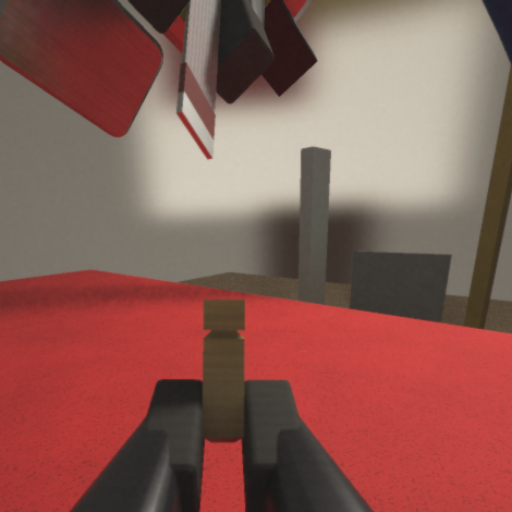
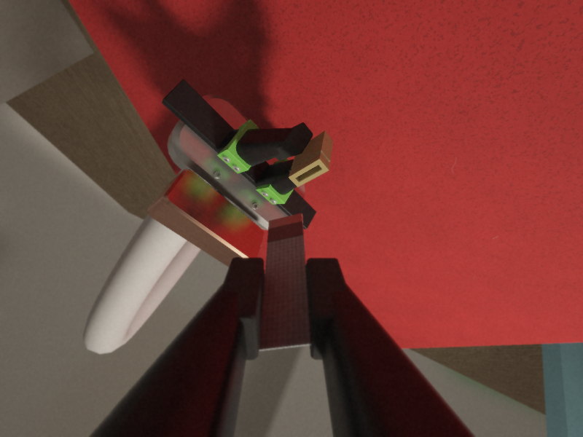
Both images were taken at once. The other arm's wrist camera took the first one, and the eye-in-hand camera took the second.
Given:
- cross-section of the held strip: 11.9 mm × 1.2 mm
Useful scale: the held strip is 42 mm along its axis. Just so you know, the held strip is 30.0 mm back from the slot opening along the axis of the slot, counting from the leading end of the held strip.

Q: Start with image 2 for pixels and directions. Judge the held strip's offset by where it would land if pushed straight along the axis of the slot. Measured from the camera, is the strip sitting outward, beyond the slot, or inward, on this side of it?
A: Inward

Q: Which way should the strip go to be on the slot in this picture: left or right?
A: right

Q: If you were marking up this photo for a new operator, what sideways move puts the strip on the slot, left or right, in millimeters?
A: Right, 4.2 mm

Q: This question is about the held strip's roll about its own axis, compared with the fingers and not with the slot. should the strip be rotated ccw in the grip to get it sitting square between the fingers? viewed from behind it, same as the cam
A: no

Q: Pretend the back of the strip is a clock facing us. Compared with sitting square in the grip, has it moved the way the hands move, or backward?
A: It has moved backward, 18°.

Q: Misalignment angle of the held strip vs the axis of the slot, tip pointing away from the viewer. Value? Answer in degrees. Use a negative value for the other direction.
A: +9

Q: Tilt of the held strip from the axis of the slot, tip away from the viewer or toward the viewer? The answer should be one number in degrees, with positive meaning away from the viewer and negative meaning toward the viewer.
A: +9

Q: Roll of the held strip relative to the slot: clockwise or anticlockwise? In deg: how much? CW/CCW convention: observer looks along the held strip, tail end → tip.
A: 24 degrees clockwise

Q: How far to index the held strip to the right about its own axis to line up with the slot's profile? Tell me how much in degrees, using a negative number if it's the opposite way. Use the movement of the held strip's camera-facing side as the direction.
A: -24

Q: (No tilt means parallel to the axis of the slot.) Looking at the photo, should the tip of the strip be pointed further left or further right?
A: It should be pointed further right.

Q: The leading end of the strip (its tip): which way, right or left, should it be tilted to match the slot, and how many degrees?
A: Right, 10°
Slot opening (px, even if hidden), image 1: (224, 302)
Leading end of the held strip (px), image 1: (196, 137)
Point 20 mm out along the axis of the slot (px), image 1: (224, 194)
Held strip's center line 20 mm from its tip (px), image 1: (202, 48)
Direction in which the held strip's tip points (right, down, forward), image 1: [-0.04, 0.98, -0.19]
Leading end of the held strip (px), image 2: (285, 218)
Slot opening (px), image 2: (307, 173)
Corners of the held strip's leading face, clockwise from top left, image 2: (268, 220), (301, 213), (302, 215), (270, 223)
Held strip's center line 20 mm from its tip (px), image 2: (285, 265)
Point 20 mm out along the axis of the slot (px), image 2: (300, 206)
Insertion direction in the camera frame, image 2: [0.19, -0.76, 0.61]
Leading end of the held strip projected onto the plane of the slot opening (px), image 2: (300, 165)
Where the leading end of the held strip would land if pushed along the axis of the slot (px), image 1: (195, 302)
